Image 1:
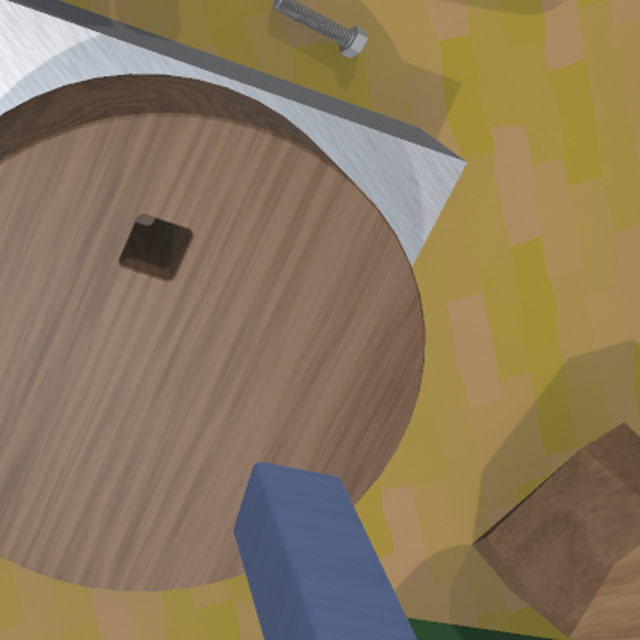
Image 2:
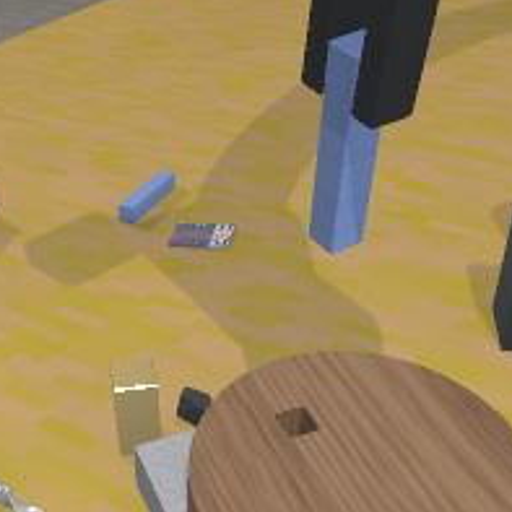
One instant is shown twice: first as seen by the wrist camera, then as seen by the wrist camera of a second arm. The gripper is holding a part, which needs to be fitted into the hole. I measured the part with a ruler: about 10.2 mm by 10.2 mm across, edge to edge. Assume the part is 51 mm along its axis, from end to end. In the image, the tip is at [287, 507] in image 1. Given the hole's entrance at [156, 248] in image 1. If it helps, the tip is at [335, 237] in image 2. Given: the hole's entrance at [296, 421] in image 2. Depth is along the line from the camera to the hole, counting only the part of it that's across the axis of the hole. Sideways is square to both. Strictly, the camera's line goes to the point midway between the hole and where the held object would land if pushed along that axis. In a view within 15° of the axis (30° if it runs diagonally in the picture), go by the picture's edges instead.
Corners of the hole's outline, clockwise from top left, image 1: [139, 213], [195, 231], [172, 282], [117, 264]
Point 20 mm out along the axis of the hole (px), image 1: [176, 302]
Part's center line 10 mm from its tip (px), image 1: [312, 574]
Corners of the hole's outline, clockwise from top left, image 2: [273, 413], [304, 404], [320, 428], [289, 438]
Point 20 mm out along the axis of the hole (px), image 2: [304, 377]
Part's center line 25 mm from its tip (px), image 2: [346, 152]
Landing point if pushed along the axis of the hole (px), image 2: [302, 414]
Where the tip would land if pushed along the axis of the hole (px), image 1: [175, 243]
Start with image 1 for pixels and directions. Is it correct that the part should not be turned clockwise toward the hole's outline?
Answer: No
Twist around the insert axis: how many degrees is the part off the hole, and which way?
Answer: 8.6°, counterclockwise
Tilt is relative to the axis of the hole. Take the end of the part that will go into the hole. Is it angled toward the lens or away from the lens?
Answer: Away from the lens
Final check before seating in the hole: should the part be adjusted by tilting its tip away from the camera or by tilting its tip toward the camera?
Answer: It should be adjusted by tilting its tip 1.9° toward the camera.
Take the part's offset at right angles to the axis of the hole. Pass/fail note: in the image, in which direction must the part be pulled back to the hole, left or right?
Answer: Left
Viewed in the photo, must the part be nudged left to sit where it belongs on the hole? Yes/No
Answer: Yes
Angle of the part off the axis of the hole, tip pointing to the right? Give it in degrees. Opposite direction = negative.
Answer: 1.8
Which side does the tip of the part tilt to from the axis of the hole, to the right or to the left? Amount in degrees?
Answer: Right, 1.8°
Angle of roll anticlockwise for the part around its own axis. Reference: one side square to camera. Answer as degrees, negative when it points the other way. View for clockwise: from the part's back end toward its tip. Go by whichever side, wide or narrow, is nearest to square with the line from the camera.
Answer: -32.8
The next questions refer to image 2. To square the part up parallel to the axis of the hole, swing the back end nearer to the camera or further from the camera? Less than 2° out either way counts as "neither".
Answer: neither
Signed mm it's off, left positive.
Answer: -1 mm
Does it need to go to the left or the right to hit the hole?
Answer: left
